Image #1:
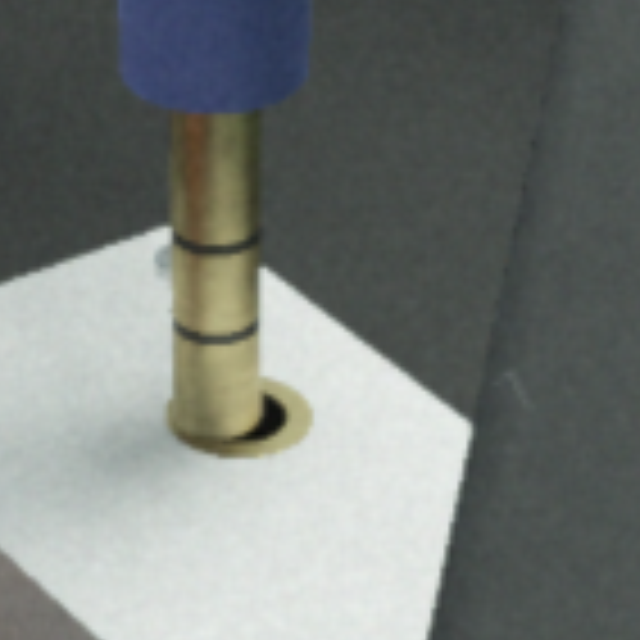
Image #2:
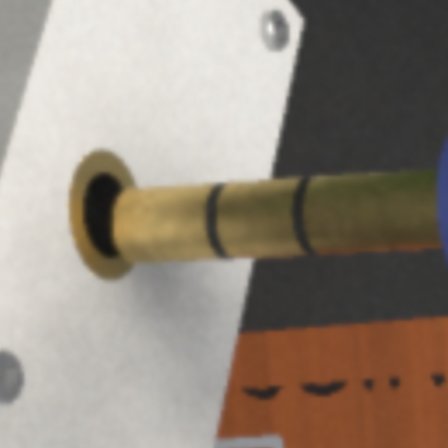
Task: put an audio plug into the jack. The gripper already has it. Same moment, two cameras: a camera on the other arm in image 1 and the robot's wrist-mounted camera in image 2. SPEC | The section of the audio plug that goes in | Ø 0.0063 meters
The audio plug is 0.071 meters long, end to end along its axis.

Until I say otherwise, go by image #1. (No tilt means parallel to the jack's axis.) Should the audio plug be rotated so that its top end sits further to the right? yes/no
yes
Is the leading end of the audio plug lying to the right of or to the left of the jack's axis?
Left
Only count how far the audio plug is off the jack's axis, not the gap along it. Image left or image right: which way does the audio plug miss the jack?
Image left
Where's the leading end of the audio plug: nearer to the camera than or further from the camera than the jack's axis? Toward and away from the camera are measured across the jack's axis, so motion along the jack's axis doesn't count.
Nearer
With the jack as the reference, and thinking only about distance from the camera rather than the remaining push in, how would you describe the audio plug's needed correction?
Further from the camera
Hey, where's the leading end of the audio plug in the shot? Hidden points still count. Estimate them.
(216, 423)
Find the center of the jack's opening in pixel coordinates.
(239, 415)
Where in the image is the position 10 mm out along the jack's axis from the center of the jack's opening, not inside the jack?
(244, 302)
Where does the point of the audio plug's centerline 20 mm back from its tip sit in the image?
(215, 190)
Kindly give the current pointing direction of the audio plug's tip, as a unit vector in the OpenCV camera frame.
[-0.07, 0.86, 0.51]
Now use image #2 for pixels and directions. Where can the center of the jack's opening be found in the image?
(106, 215)
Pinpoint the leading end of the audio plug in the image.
(123, 226)
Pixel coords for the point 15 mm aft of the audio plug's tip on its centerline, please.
(292, 216)
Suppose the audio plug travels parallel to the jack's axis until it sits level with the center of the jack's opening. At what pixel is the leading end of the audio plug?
(120, 226)
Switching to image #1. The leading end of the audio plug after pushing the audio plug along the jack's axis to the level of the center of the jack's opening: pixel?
(216, 426)
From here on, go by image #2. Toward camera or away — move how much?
1.9 mm toward the camera.
